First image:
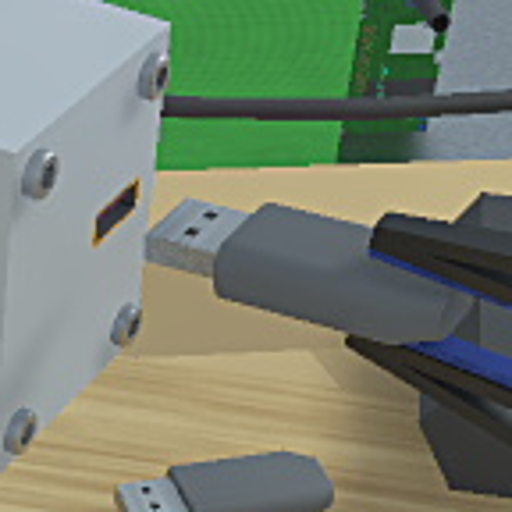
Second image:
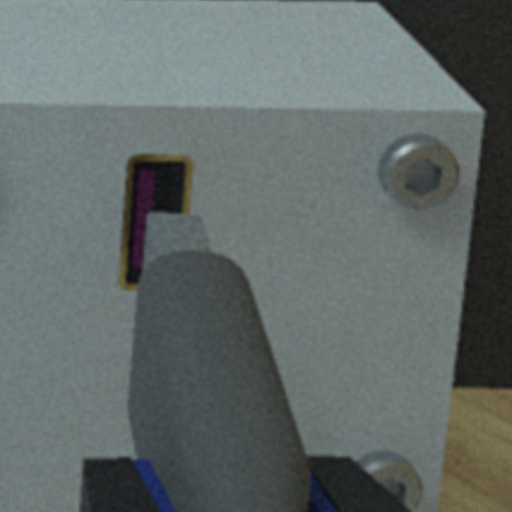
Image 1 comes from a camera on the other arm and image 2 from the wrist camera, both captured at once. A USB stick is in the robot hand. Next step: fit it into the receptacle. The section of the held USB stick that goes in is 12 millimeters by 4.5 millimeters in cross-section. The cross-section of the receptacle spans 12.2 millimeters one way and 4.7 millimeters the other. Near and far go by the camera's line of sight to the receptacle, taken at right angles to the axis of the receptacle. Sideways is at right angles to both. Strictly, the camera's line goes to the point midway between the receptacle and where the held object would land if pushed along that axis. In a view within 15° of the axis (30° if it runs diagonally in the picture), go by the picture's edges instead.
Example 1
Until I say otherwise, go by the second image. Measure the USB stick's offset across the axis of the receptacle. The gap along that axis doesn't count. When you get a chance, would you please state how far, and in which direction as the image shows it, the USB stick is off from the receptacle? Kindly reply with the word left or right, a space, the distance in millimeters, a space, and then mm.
left 1.0 mm

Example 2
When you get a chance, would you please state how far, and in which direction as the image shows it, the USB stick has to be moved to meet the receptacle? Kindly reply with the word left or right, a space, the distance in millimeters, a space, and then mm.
right 1.0 mm

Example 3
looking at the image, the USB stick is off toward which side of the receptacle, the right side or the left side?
the left side

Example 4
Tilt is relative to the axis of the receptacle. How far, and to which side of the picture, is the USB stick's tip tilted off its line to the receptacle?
6° to the right

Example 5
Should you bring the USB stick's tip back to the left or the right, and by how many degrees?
The left, 6°

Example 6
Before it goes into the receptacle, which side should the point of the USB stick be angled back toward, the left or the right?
It should be angled back toward the left.
